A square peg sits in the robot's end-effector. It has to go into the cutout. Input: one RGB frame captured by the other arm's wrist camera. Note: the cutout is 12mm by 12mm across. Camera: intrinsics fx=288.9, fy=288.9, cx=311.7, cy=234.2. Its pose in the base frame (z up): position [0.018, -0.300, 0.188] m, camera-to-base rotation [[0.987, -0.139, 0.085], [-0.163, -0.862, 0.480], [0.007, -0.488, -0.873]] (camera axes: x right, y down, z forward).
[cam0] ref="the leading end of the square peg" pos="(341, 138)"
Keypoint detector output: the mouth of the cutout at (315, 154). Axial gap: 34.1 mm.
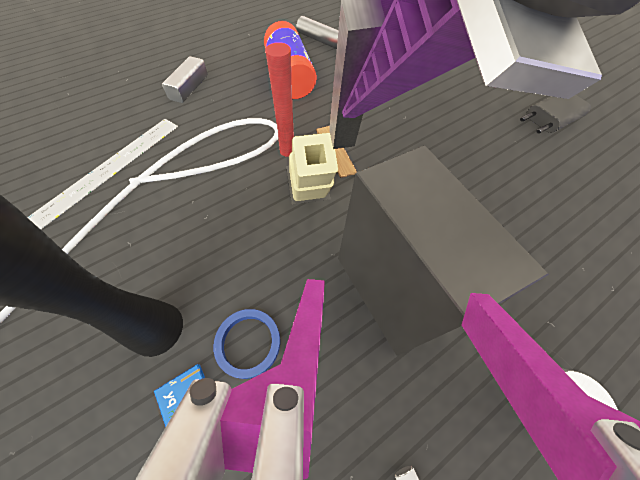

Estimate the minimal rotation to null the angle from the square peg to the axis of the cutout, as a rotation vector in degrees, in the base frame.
[9, 3, 1]

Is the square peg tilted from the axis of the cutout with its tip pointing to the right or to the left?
Right

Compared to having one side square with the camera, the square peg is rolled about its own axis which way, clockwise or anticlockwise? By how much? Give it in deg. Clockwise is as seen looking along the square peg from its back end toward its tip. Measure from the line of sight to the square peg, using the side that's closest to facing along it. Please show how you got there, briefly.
Across its tip, its midline runs from (331, 139) to (352, 136)
Square to the camera, that would run from (331, 136) to (352, 139)
So it's rolled about 19° anticlockwise
Answer: 19° anticlockwise

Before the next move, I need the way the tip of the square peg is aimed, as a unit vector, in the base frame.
[0.06, 0.28, -0.96]

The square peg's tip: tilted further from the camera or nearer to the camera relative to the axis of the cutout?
Nearer

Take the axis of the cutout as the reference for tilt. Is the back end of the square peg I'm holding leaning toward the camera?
No.

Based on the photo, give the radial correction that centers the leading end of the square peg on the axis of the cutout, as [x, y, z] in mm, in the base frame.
[-9.4, 4.7, 2.2]

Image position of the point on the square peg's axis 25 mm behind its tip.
(347, 104)

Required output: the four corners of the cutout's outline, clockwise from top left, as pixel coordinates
(304, 146), (323, 143), (326, 162), (307, 165)

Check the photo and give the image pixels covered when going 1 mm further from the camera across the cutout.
1.6

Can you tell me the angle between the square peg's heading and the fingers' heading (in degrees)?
20

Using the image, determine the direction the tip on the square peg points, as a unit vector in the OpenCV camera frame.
[0.01, 0.22, 0.98]

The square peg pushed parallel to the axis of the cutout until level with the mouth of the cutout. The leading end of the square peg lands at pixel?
(331, 160)

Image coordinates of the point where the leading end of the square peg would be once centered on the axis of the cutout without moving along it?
(321, 130)
